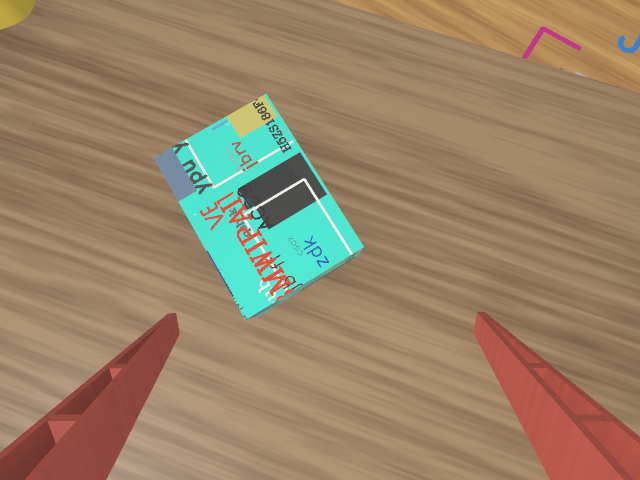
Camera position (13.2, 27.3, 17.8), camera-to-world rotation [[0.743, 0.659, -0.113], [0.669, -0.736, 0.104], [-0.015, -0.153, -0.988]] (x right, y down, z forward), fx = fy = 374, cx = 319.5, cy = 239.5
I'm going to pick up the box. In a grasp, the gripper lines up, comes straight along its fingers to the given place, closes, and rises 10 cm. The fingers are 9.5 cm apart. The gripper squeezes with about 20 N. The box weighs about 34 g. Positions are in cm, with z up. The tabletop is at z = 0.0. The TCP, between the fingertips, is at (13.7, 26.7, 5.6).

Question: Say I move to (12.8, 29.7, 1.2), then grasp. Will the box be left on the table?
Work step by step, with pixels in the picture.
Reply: Open fingertips: (248, 252) and (461, 250)
Their height above the table: 1.2 cm
Way in: a finger hits the box at (235, 288).
Answer: Yes
